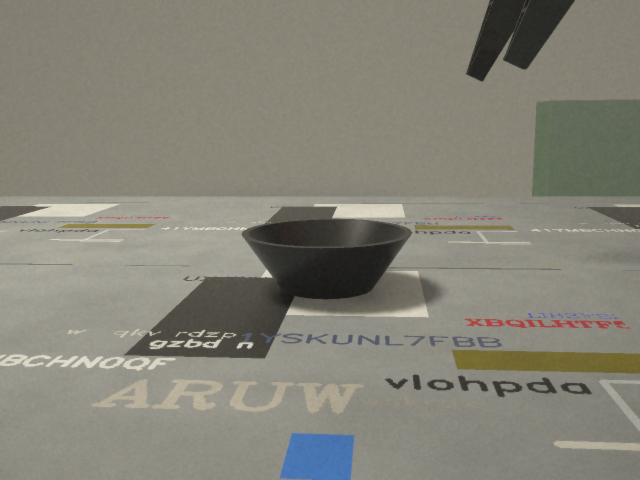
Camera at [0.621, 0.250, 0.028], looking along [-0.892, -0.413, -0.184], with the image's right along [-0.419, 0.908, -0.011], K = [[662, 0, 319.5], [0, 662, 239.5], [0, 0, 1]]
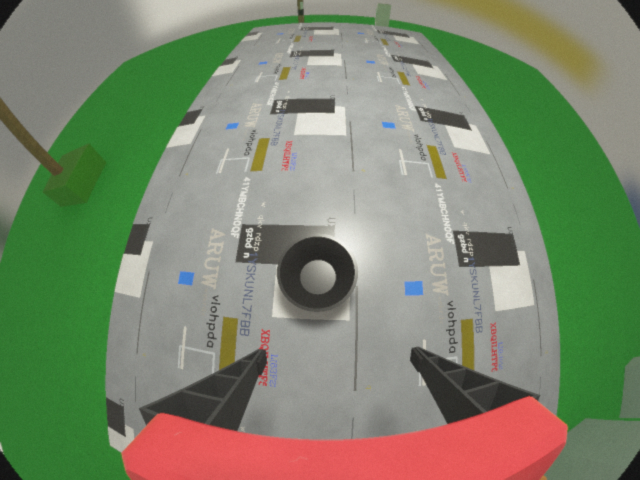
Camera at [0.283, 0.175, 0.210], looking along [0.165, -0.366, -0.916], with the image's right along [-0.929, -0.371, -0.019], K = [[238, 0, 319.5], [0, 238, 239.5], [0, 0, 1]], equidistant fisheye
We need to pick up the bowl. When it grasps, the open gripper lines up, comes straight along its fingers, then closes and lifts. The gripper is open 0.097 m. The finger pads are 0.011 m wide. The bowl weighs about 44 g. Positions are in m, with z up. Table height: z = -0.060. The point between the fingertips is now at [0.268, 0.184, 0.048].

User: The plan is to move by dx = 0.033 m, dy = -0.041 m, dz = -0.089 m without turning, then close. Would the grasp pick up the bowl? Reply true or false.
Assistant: false

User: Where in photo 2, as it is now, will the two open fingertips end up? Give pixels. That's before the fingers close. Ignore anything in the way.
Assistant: [273, 303] and [364, 303]

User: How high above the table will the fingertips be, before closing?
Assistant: 0.019 m

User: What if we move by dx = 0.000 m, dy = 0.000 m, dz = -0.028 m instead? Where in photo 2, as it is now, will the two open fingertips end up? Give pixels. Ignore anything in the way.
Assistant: [275, 353] and [398, 352]

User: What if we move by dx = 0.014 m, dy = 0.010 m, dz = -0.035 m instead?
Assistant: [257, 357] and [376, 358]

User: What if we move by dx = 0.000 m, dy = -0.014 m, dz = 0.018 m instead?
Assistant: [268, 338] and [426, 334]

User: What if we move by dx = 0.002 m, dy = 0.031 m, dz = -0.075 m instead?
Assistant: [270, 377] and [371, 378]
